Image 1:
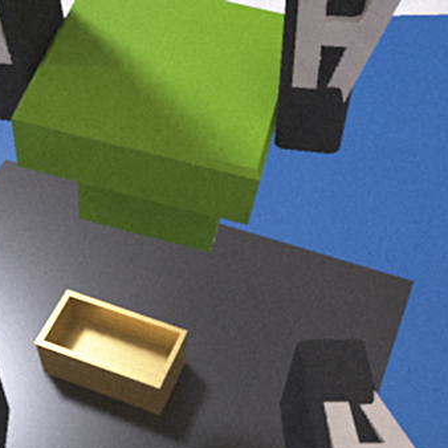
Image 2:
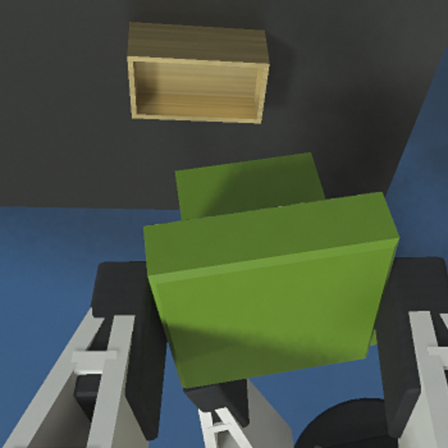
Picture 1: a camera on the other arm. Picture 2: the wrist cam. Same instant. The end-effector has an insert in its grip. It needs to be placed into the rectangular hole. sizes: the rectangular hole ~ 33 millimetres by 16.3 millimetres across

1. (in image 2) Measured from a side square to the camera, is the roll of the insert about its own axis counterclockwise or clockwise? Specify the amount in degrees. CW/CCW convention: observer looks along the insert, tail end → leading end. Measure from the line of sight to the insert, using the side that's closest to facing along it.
clockwise, 6°
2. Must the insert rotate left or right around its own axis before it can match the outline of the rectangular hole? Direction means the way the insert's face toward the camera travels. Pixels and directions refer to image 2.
right
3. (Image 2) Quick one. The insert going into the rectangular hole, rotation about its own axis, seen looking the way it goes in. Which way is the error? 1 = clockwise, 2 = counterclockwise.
2
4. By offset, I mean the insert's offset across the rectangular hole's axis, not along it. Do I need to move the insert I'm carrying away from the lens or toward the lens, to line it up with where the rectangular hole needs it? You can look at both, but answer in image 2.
I need to move it away from the lens.
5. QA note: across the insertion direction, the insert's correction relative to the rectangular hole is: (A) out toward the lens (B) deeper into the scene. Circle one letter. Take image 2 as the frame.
B
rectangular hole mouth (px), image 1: (111, 336)
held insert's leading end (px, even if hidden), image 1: (151, 216)
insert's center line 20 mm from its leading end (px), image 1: (159, 145)
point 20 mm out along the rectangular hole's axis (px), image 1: (105, 289)
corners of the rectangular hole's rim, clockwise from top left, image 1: (69, 295), (180, 333), (156, 382), (42, 340)
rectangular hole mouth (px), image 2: (198, 91)
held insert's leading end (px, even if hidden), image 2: (244, 180)
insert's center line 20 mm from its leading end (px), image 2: (259, 251)
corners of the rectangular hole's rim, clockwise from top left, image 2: (132, 61), (263, 68), (256, 119), (136, 114)
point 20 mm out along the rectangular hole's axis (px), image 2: (200, 143)
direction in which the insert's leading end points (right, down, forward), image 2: [-0.17, -0.83, 0.53]
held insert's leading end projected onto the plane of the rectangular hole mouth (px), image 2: (234, 67)
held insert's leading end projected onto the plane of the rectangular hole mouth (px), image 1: (154, 324)
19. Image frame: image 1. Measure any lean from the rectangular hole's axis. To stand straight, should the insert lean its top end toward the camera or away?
away
